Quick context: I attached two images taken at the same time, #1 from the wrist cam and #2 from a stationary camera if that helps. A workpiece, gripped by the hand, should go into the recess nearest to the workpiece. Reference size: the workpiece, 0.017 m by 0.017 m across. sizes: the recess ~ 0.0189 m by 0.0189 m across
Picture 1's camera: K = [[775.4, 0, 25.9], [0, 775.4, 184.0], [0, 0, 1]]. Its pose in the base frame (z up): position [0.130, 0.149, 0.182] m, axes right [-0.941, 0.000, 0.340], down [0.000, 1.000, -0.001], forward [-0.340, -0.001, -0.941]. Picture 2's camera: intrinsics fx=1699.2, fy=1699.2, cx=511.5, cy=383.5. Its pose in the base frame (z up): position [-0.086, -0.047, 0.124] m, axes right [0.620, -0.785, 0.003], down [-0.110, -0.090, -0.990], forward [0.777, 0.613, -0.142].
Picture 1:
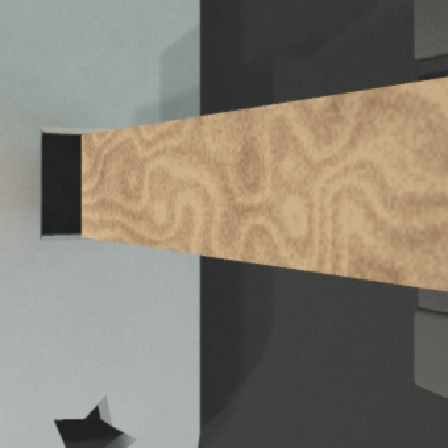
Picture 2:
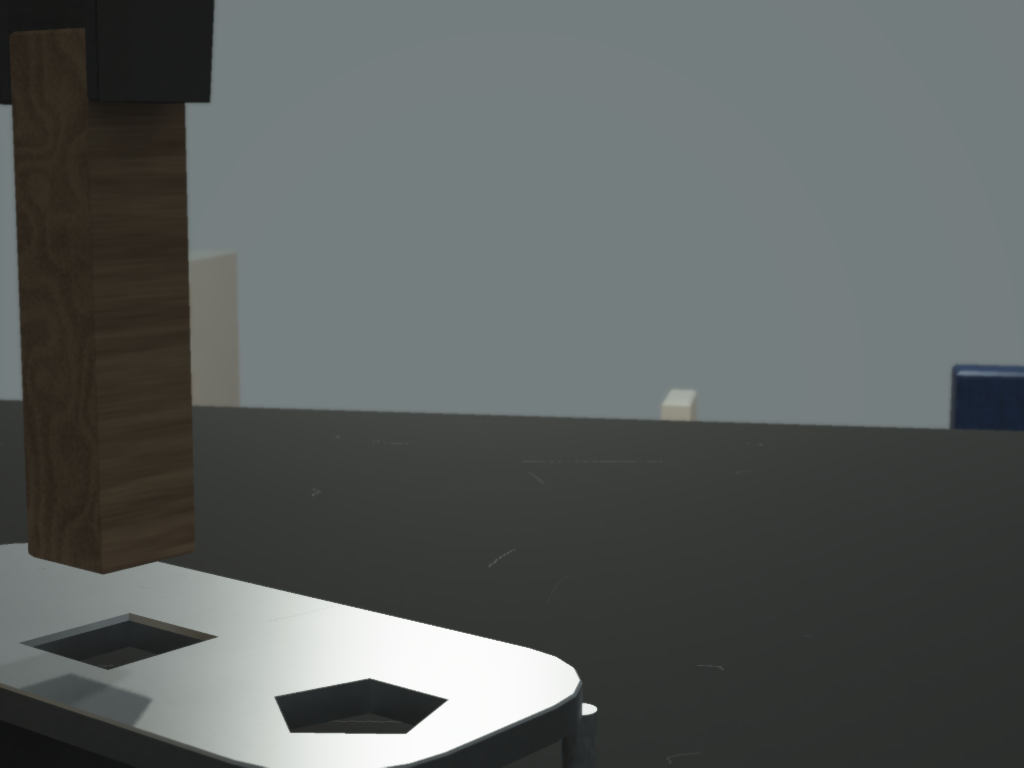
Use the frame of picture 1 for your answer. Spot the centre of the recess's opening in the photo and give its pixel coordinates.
[91, 183]
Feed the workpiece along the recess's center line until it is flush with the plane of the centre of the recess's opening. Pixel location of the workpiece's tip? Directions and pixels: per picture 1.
[94, 186]
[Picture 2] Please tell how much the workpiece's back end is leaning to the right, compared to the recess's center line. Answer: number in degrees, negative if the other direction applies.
0
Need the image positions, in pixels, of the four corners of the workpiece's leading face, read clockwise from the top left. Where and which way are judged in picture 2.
[33, 557], [120, 537], [190, 553], [103, 574]
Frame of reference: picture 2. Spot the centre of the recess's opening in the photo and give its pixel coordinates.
[119, 639]
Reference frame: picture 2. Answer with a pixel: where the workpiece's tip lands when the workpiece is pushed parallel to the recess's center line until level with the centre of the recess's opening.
[115, 640]
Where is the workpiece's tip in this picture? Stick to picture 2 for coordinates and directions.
[112, 555]
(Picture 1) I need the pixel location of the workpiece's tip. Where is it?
[125, 186]
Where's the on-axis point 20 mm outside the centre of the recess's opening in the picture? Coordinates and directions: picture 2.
[115, 507]
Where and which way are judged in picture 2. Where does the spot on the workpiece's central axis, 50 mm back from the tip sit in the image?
[102, 213]
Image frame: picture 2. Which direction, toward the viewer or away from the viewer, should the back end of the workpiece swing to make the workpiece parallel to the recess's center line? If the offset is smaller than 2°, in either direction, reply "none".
none
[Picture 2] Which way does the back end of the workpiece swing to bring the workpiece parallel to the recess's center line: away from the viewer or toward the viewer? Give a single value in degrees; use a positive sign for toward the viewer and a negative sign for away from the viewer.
0
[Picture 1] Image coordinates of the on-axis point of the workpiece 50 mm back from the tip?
[336, 185]
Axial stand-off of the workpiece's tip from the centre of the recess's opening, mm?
12.9 mm
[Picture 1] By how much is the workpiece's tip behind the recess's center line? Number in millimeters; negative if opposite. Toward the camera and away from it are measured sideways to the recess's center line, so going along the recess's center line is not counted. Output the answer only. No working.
0.5
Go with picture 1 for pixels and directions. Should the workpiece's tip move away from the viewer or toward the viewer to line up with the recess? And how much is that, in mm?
toward, 0.5 mm
